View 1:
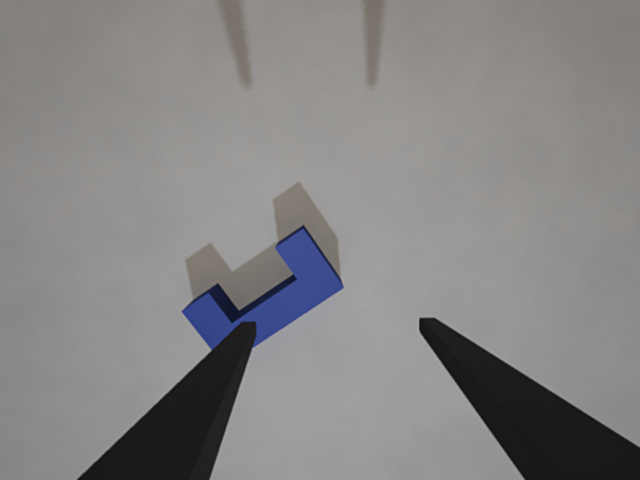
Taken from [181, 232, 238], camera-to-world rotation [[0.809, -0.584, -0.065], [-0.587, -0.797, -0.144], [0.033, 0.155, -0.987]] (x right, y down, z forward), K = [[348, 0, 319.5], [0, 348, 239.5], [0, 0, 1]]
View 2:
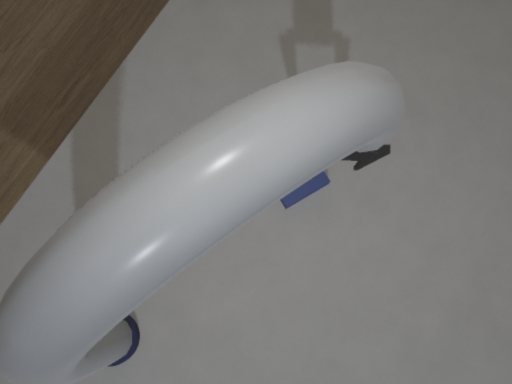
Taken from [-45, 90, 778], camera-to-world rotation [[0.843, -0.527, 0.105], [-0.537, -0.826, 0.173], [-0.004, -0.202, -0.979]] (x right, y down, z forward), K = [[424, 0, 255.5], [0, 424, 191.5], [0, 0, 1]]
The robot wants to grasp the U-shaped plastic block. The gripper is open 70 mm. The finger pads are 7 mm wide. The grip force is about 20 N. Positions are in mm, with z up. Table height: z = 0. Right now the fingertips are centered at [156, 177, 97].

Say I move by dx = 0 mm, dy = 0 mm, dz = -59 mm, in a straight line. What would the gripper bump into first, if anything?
Nothing
